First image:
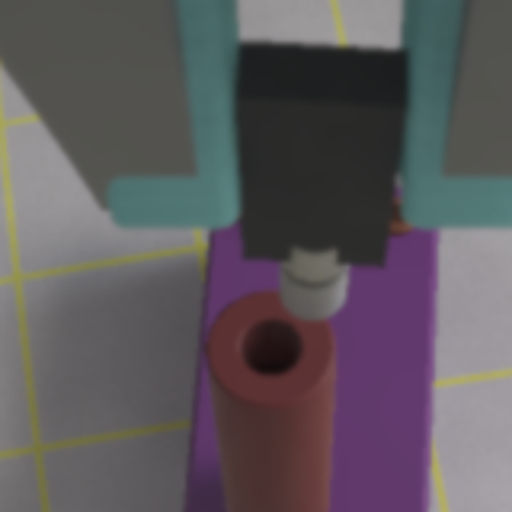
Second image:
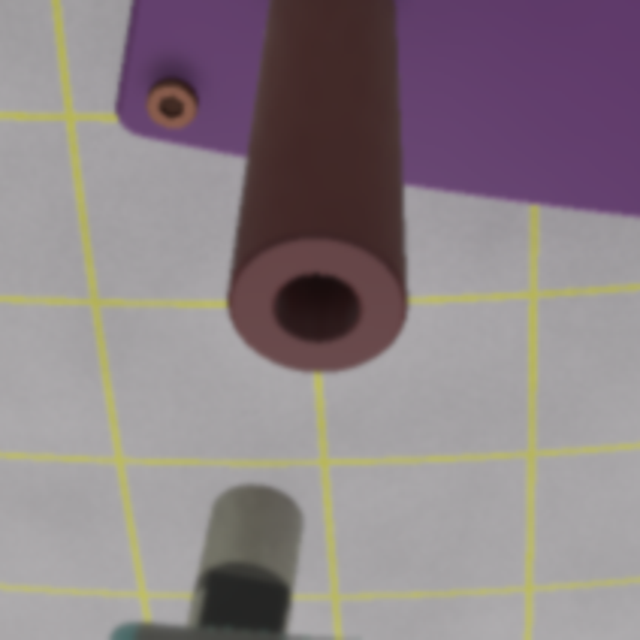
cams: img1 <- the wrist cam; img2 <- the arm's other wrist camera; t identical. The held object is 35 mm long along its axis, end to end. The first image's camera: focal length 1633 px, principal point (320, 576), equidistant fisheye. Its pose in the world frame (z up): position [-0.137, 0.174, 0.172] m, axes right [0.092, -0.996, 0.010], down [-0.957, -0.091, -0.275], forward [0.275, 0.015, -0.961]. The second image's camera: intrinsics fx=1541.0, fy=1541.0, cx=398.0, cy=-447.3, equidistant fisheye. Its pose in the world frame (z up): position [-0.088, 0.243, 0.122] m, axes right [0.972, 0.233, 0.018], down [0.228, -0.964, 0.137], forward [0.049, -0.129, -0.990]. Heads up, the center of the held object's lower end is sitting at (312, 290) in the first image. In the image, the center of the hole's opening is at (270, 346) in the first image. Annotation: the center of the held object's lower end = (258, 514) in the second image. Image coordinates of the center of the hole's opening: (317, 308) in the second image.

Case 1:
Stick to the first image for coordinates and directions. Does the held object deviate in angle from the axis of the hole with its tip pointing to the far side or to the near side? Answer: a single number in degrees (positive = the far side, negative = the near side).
3

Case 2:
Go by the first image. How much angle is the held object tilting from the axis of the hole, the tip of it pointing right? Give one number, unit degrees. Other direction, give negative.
-1

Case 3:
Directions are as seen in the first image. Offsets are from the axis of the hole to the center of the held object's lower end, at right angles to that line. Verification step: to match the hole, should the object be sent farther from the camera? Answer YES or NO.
YES

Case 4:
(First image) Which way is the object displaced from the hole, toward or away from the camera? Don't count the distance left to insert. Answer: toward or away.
toward
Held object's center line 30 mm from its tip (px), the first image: (321, 109)
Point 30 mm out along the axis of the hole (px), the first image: (263, 181)
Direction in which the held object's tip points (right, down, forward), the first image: [-0.02, 0.22, 0.98]
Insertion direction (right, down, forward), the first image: [-0.01, 0.27, 0.96]
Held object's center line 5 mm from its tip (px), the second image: (247, 573)
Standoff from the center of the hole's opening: 16.7 mm
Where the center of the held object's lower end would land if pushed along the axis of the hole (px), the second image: (272, 346)
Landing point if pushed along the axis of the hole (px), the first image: (311, 372)

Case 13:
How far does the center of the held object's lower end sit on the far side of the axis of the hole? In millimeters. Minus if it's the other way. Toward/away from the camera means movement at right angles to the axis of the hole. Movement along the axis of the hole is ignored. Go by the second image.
3.5

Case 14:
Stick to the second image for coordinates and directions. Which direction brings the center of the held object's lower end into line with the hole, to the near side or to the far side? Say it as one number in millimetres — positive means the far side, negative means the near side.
-3.5

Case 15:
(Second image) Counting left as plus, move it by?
-2.7 mm

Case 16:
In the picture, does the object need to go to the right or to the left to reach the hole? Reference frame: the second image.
It needs to go to the right.
